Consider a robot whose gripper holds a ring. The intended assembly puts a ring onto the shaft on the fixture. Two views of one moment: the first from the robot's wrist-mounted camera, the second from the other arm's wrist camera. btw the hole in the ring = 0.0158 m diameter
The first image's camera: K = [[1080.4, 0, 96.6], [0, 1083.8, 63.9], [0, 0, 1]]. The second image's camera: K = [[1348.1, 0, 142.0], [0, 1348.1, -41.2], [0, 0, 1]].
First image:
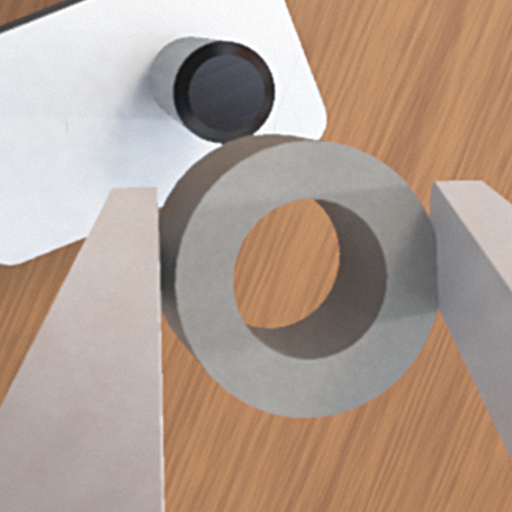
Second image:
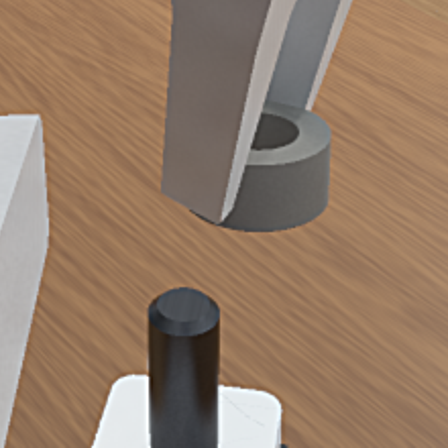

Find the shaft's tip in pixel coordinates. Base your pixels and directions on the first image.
[226, 93]
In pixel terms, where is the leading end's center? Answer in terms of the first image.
[271, 256]
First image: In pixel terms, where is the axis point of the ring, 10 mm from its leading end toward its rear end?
[300, 273]
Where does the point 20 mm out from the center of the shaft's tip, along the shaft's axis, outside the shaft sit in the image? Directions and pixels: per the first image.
[255, 104]
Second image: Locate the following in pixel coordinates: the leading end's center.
[254, 195]
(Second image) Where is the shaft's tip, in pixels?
[183, 304]
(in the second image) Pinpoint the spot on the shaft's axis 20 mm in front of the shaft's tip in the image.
[183, 221]
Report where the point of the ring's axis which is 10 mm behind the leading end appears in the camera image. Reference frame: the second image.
[255, 147]
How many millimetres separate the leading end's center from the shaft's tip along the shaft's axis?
31.9 mm
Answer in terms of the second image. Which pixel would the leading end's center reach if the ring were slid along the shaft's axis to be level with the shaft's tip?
[251, 333]
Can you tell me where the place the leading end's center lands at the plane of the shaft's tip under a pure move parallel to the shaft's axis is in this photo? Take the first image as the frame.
[222, 206]
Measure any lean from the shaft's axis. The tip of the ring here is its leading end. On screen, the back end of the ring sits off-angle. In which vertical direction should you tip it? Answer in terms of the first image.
Down
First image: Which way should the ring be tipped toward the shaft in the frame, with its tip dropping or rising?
rising
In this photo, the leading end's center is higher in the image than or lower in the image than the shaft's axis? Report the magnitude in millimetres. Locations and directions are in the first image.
Lower, 15.9 mm
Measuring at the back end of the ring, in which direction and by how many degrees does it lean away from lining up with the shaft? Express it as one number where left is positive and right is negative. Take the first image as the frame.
-5°
